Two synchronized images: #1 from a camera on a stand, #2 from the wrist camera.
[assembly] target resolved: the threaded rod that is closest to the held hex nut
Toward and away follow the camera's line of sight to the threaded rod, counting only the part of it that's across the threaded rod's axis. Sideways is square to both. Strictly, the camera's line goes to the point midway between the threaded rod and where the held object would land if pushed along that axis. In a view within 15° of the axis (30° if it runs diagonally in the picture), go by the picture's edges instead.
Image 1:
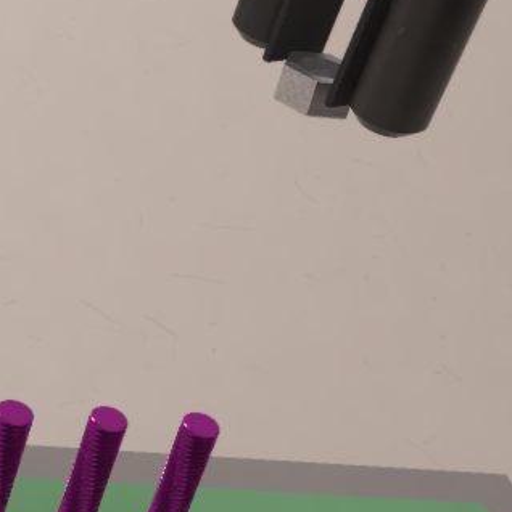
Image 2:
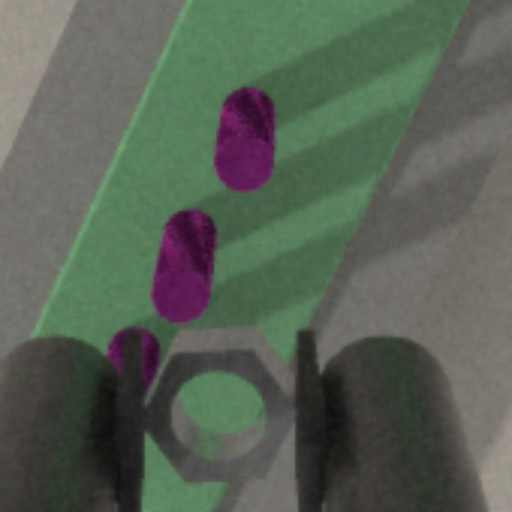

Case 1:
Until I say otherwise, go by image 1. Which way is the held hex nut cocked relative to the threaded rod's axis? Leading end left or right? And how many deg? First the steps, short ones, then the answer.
Leading end at [312, 102]
10 mm back along its center line: [335, 33]
If it were straight, that would be at [338, 34]
The difference has a component of 3.2 px left
At about 7.99 px/mm, that's 3.2 / 7.99 = 0.4 mm
Its tail end leans asin(0.4 / 10) = 2° that way, so its leading end points right
Answer: Right, 2°
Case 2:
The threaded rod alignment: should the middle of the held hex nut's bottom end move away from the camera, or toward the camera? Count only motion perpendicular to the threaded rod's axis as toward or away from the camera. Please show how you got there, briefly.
Image 1: leading end at [312, 102], threaded rod at [201, 423]
Image 2: leading end at [224, 390], threaded rod at [243, 163]
Let g be the gap along the axis, d the offset away from image 1's camera, and s the offset to the right in image 1
s ≈ -1.6 mm
In image 1 it looks 45.0 mm out along the axis: 0.81 g + 0.58 d = 45.0
In image 2 it looks 16.2 mm out along the axis: 0.25 g - 0.73 d - 0.63 s = 16.2
Solving: g = 56.6 mm, d = -1.4 mm
Answer: Away
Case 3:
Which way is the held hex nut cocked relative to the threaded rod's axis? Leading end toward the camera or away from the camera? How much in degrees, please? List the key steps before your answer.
If it were straight, the held hex nut would be seen about 67° from end-on
It's seen about 68° from end-on
Its tail end leans 68 - 67 = 1° away from the camera, so its leading end points toward the camera
Answer: Toward, 1°
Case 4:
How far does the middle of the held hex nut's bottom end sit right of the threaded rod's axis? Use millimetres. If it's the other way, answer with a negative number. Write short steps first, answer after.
Leading end at [312, 102], threaded rod at [201, 423]
Gap along the axis ≈ 56.5 mm
Pushed straight on, it lands at [189, 426]
Its miss has a component of 10.5 px left
Scale that way ≈ 6.74 px/mm
Offset = 10.5 / 6.74 = 1.6 mm
Answer: -1.6
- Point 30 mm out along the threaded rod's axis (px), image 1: [263, 263]
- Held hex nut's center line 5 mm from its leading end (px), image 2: [218, 416]
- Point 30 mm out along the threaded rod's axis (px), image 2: [236, 252]
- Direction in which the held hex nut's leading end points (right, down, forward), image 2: [0.08, -0.27, 0.96]
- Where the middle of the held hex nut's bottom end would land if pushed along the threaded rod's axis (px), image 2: [241, 187]
